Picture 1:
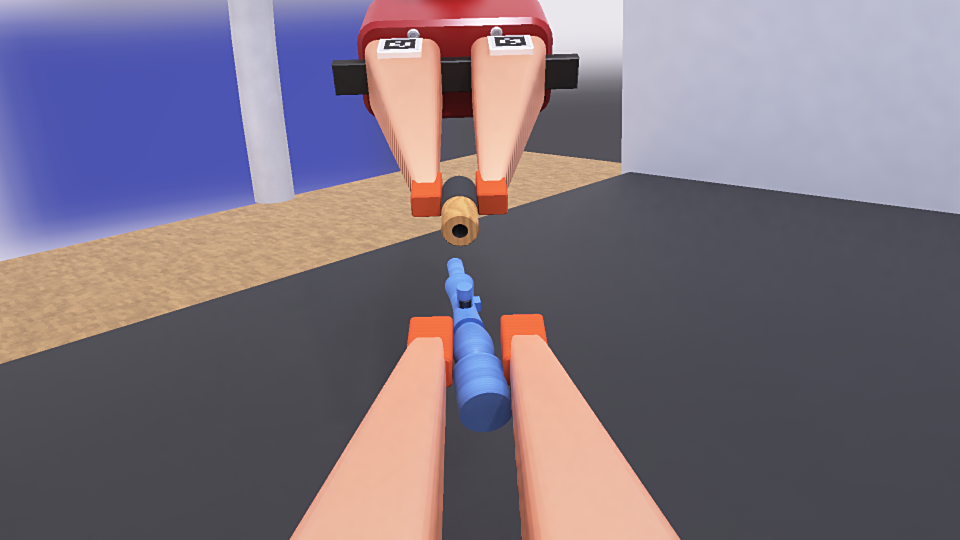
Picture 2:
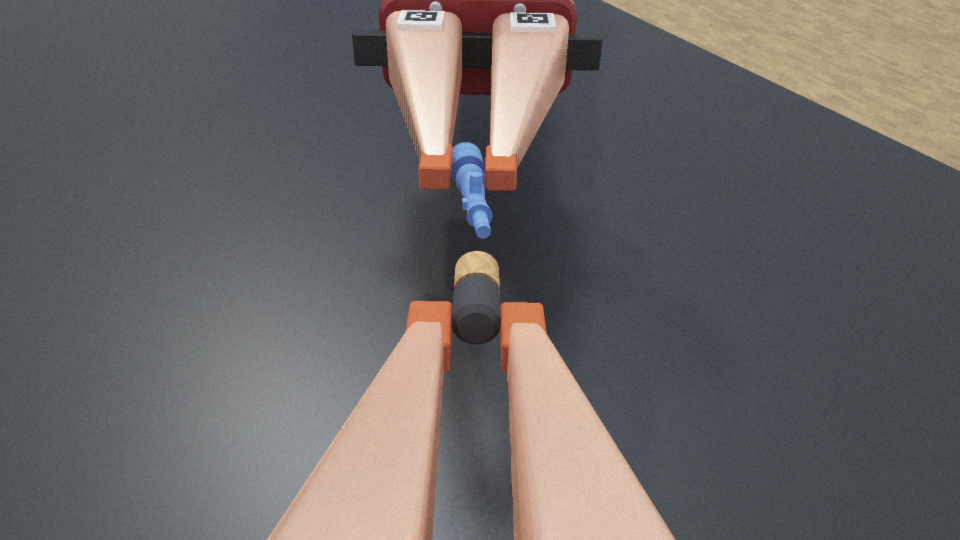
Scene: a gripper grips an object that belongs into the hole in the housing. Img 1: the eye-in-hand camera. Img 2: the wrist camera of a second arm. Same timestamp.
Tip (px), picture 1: (454, 264)
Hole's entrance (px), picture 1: (460, 231)
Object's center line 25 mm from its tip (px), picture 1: (468, 326)
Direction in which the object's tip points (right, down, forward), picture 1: [-0.15, -0.55, 0.82]
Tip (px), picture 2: (483, 232)
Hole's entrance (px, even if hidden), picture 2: (477, 269)
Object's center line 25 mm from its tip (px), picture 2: (473, 191)
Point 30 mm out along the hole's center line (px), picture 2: (477, 214)
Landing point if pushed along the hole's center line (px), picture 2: (483, 265)
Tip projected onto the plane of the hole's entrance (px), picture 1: (454, 228)

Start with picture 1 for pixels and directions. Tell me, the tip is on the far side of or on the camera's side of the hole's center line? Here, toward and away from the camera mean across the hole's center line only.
Camera's side

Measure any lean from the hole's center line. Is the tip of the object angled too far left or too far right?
Too far left

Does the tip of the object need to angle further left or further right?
Further right

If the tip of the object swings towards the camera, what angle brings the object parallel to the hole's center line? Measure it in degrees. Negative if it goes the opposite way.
0

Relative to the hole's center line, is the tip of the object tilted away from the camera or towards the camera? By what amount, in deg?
0°

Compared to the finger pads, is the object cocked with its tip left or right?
Left
